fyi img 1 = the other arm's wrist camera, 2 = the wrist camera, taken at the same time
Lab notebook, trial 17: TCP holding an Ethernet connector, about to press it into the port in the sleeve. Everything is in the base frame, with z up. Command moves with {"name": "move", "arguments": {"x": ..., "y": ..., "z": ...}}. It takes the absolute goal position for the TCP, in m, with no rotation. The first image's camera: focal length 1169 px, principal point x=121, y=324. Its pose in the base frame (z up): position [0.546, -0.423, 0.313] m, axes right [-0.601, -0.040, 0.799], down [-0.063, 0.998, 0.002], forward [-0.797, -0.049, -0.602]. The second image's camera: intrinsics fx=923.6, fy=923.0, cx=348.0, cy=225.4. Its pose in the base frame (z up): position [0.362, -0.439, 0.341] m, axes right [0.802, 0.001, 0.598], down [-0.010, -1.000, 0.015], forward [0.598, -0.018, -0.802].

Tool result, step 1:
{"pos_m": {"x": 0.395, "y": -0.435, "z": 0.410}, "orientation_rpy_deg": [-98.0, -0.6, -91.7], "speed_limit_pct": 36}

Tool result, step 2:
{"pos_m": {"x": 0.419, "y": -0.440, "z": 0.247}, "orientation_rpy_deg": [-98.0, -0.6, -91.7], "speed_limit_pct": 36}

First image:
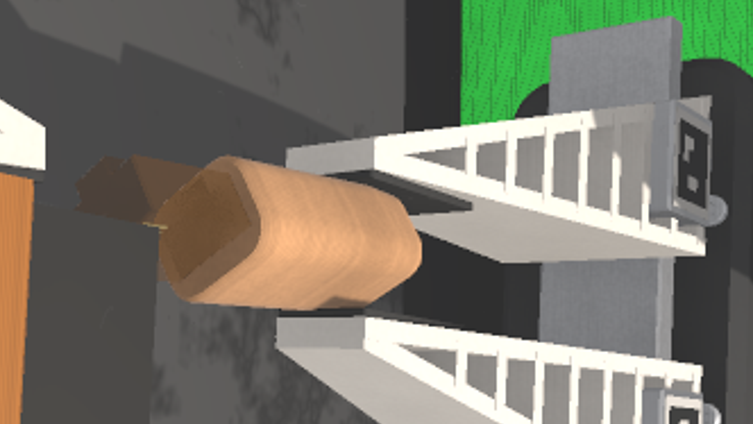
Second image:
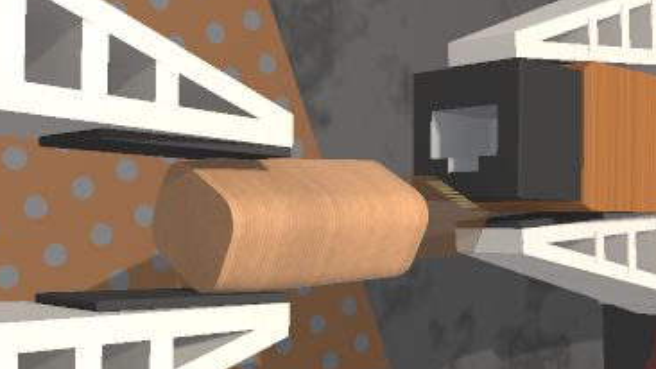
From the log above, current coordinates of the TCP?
{"x": 0.419, "y": -0.440, "z": 0.247}
